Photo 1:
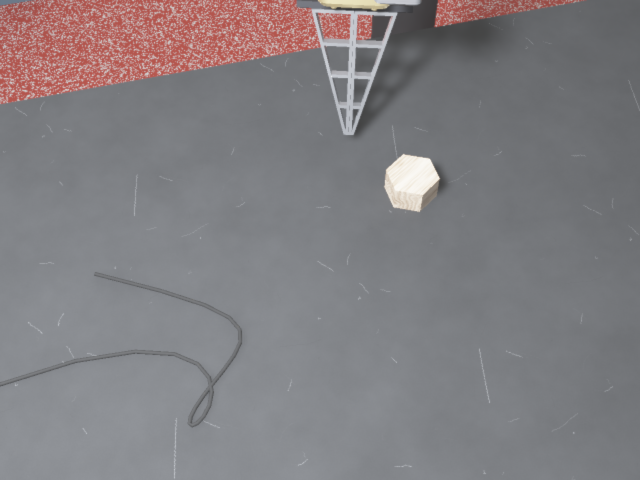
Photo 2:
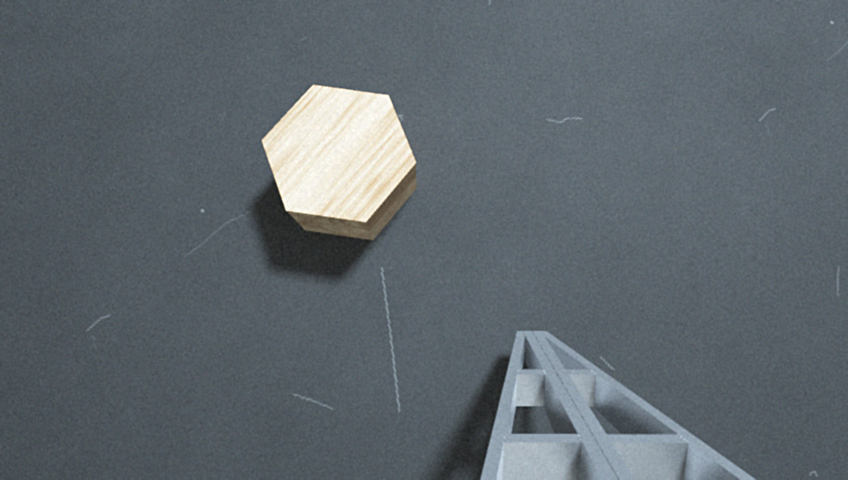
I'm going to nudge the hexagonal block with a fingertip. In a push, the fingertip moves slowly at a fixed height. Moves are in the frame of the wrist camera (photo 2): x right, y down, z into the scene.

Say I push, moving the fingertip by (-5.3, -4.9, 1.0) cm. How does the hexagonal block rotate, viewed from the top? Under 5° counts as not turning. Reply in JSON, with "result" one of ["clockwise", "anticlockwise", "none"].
{"result": "none"}

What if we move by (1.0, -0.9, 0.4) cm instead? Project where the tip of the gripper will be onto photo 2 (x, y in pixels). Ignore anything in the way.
(560, 309)

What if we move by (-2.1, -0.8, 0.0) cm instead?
(461, 317)
